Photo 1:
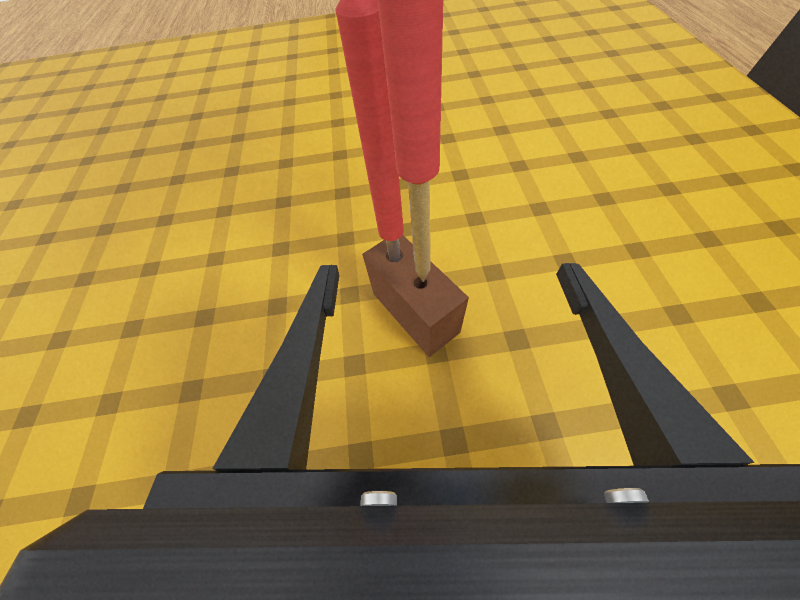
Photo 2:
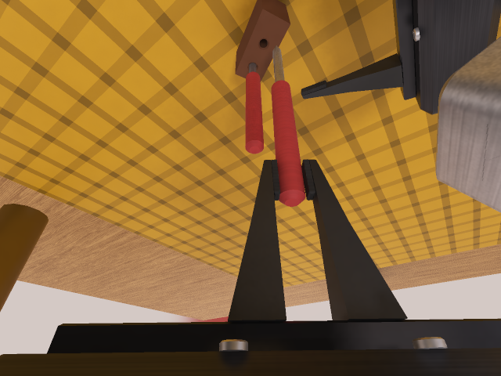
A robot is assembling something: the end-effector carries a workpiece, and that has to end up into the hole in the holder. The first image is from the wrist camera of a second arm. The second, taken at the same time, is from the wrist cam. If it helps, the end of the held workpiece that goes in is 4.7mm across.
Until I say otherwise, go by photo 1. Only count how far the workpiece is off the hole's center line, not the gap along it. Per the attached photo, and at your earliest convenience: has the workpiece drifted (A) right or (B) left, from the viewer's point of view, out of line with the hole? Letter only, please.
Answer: A

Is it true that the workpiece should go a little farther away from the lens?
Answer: Yes

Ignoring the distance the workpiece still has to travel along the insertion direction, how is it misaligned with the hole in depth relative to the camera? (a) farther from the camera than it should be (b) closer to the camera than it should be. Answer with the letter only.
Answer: b

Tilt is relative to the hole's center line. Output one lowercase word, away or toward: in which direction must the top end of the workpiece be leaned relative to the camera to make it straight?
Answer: toward

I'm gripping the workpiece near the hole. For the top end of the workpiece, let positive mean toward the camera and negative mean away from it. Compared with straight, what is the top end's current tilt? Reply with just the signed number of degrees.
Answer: -2

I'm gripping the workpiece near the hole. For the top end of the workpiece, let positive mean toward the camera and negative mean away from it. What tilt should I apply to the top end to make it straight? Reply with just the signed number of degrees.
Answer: 2
